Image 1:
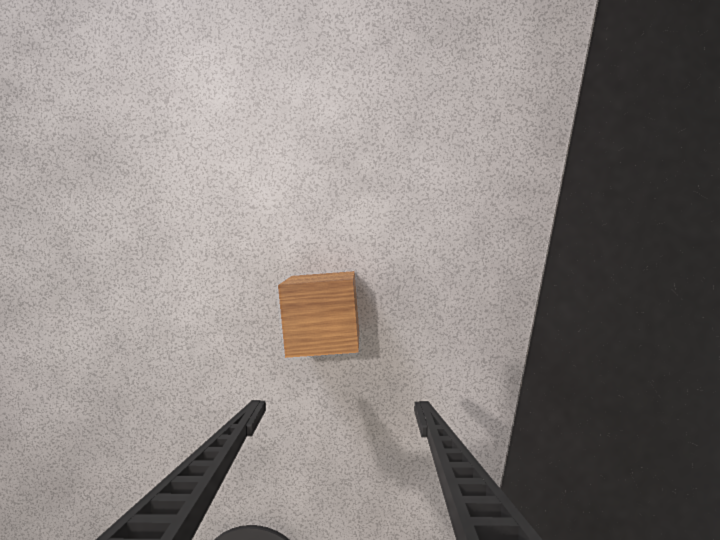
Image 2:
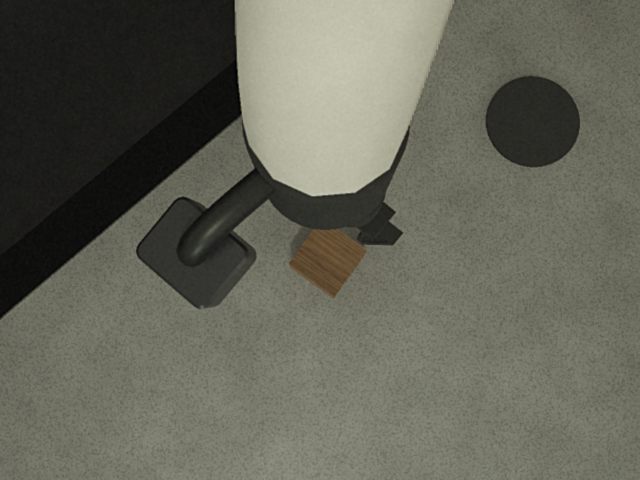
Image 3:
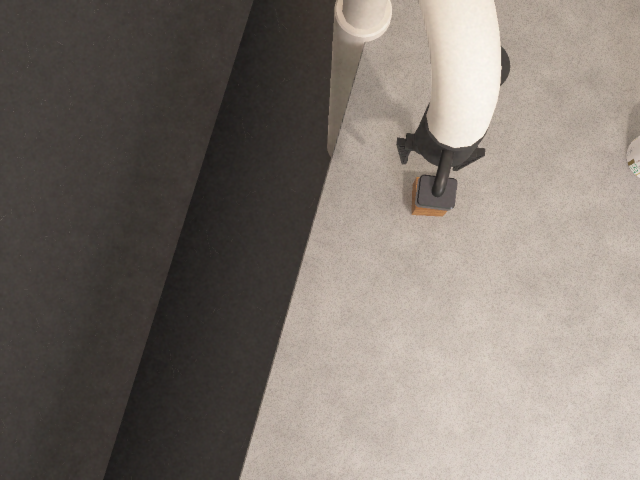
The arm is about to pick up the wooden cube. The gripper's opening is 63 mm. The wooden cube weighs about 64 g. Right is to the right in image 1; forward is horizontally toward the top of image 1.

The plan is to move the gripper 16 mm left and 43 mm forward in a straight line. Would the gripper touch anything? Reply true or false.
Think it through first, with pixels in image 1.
Path of the gripper's tip: (339, 405) to (300, 306)
Height above the table: 133 mm to 133 mm
Nothing is in the way.
Answer: false
